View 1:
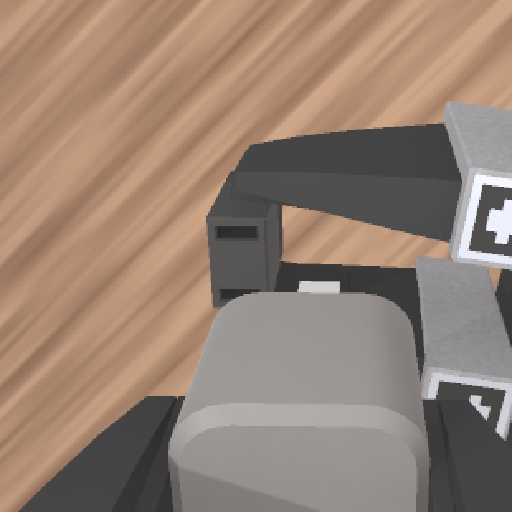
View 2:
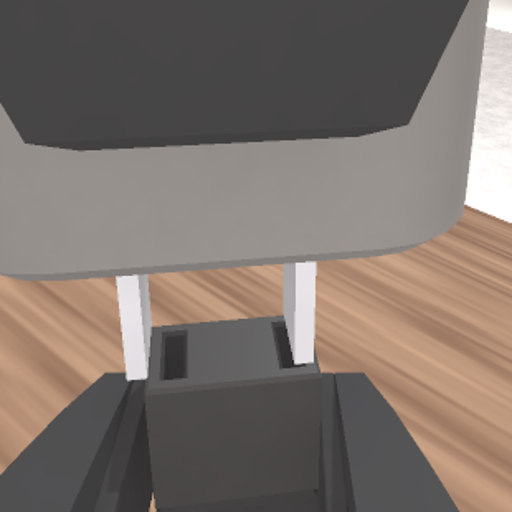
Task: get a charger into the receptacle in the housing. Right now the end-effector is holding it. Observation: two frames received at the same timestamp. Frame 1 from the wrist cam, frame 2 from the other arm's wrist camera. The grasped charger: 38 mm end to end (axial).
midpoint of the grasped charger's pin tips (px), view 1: (320,318)
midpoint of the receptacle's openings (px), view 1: (238,265)
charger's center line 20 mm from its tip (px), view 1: (311,409)
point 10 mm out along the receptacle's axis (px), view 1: (227,296)
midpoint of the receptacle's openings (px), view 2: (231,348)
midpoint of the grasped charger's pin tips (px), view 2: (220,346)
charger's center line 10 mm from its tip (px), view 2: (216,240)
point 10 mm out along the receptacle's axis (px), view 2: (229,272)
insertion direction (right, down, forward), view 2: [0.00, 0.93, 0.36]
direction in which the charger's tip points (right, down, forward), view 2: [0.00, 0.93, 0.36]
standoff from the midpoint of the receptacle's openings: 13.8 mm
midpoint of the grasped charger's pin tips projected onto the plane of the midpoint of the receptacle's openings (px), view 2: (225,471)
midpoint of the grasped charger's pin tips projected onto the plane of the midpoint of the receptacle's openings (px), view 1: (324,273)
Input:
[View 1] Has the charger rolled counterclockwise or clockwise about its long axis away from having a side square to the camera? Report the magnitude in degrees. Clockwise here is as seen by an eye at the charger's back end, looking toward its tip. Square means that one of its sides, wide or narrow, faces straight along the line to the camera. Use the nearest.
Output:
5° counterclockwise
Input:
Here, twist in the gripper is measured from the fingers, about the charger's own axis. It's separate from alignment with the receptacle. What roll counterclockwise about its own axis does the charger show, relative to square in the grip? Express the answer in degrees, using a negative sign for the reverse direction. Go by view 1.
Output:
0
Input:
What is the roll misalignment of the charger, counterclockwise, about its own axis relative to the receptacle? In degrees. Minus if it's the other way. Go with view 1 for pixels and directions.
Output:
0
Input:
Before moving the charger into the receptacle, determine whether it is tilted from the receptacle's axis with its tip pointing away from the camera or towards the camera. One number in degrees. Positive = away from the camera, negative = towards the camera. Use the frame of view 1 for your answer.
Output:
0
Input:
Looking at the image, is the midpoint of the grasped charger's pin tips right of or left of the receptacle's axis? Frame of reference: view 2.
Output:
left
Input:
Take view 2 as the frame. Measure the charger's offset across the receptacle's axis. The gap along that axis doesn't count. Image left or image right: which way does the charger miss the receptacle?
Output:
Image left
